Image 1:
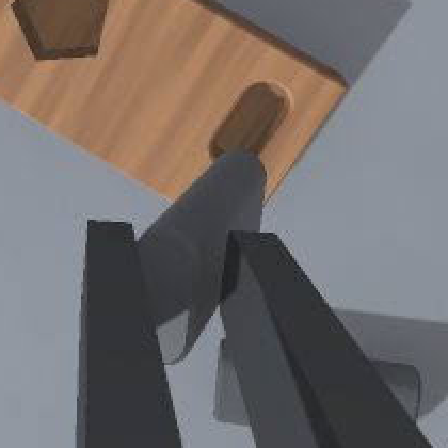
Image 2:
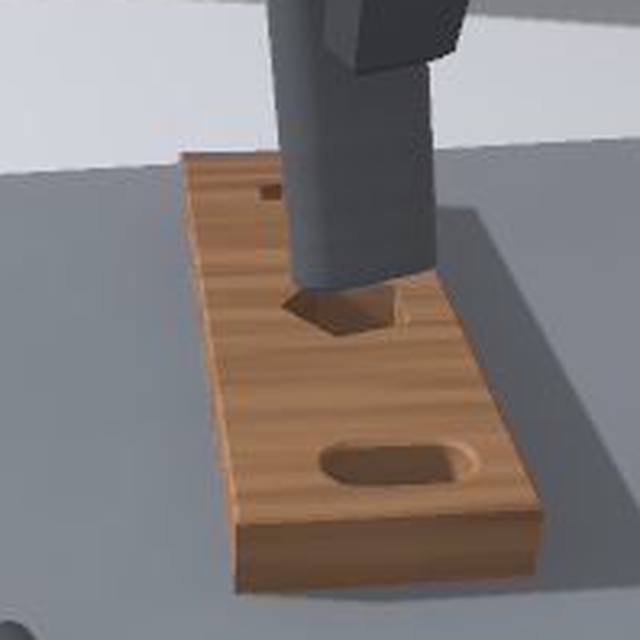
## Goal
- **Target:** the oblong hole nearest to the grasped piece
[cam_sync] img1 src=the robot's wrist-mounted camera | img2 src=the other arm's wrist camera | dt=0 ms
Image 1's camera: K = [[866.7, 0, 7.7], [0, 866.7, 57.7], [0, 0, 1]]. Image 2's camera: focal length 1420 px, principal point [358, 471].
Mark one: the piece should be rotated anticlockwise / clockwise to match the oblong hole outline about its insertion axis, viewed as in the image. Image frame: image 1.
clockwise
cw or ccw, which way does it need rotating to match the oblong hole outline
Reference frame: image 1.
cw
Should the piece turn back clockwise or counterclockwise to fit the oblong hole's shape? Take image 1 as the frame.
clockwise
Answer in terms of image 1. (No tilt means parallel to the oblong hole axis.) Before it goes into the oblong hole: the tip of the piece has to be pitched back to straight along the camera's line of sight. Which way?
Toward the lens
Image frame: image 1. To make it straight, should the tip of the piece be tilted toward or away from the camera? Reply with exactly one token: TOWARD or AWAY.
TOWARD
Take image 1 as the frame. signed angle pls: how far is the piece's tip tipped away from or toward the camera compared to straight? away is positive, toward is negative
+5°
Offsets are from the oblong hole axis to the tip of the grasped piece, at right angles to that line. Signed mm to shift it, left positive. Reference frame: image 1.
-3.8 mm
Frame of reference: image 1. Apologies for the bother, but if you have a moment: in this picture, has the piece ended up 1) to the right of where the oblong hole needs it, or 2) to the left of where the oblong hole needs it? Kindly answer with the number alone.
2
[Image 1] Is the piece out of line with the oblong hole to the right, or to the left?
left
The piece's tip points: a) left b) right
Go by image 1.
b
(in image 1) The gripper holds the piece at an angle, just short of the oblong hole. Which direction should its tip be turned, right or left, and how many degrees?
Left, 15 degrees
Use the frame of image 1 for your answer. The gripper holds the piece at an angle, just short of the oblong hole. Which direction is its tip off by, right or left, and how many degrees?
Right, 15 degrees
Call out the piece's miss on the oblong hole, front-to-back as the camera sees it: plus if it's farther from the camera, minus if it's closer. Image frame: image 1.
+4.6 mm
